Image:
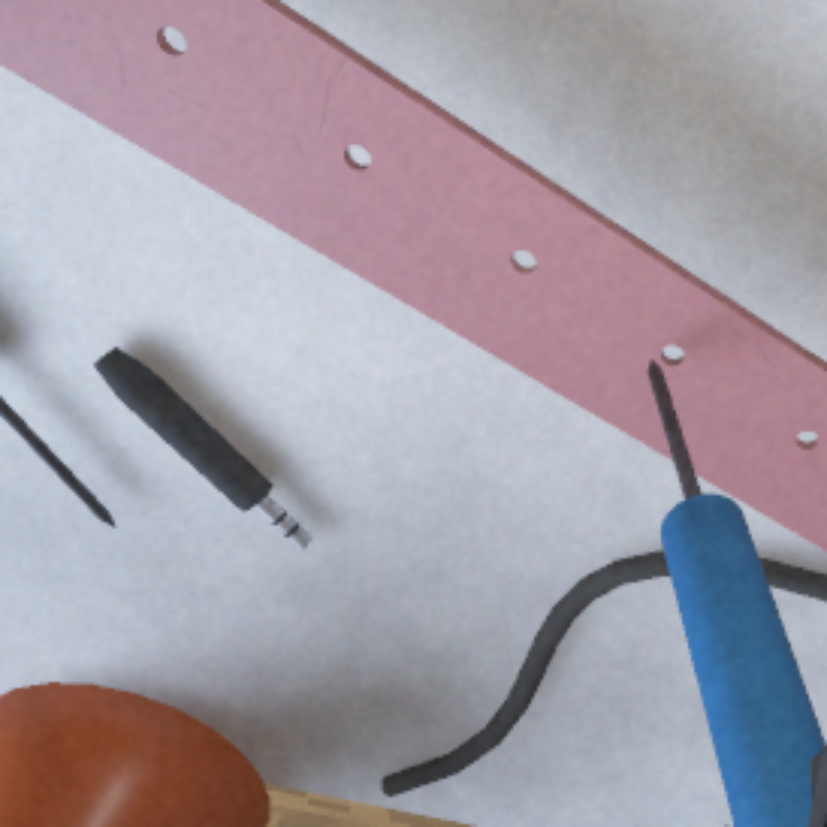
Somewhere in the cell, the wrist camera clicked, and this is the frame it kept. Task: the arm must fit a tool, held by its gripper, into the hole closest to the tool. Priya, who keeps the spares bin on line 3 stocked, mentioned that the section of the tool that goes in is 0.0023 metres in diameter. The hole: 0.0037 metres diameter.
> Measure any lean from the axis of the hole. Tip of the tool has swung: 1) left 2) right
1

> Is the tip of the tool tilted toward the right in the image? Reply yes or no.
no

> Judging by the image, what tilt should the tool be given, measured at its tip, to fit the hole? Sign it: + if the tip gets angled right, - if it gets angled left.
15°

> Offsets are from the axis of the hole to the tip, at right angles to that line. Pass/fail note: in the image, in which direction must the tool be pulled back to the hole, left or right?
Right

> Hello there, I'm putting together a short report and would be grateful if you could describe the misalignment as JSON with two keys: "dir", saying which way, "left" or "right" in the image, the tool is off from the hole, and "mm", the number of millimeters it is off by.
{"dir": "left", "mm": 3.0}
